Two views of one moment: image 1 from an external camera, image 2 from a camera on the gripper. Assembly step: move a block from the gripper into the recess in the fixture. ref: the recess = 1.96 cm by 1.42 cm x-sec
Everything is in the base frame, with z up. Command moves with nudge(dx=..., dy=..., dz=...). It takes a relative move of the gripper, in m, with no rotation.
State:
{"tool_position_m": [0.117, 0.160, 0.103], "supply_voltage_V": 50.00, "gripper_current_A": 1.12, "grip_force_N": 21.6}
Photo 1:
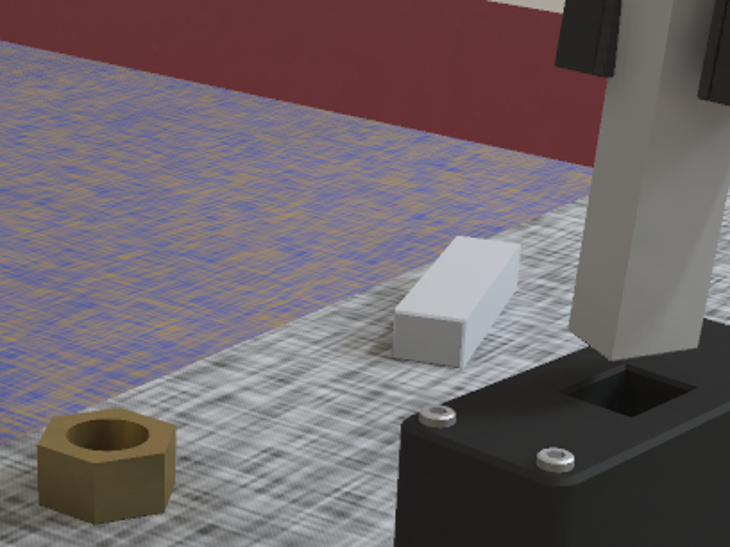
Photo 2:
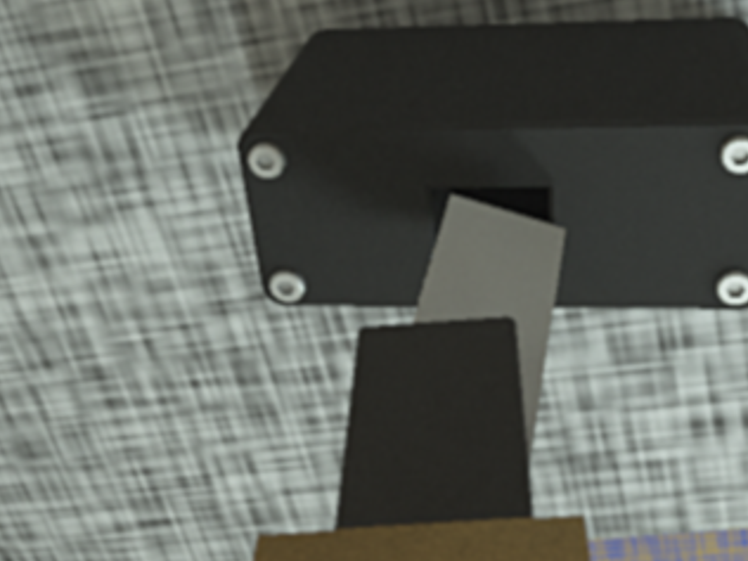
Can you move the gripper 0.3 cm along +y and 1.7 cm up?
nudge(dx=0.000, dy=0.003, dz=0.017)
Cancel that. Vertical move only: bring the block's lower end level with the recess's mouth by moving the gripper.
nudge(dx=0.000, dy=0.000, dz=-0.008)
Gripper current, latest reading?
1.12 A
